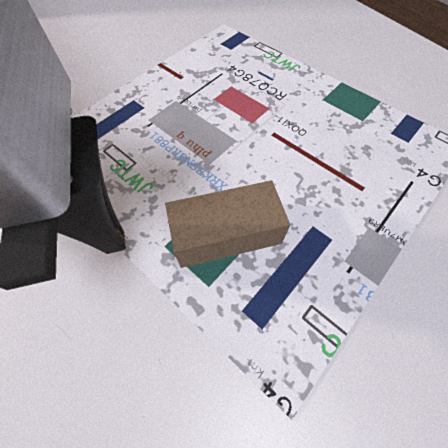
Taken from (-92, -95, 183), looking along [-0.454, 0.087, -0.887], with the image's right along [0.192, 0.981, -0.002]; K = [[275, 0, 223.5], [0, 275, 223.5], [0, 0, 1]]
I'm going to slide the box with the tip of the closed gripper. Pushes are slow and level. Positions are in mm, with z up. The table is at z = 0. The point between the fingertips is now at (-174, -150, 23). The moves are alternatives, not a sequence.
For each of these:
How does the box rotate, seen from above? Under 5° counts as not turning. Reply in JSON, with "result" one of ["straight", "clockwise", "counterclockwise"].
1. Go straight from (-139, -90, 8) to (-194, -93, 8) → {"result": "clockwise"}
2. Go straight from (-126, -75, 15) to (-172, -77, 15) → {"result": "straight"}
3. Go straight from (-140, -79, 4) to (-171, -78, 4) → {"result": "straight"}
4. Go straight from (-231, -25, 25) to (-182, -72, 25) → {"result": "clockwise"}
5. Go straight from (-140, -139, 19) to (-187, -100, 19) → {"result": "clockwise"}
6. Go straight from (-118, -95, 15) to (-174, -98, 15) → {"result": "clockwise"}
